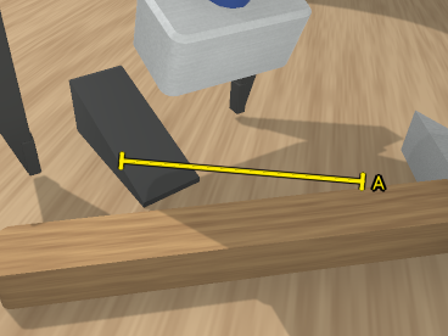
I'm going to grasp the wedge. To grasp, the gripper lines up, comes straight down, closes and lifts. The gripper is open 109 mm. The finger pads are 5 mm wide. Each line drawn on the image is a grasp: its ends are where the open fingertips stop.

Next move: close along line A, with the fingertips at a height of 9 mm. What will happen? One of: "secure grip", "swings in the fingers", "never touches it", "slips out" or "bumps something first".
bumps something first
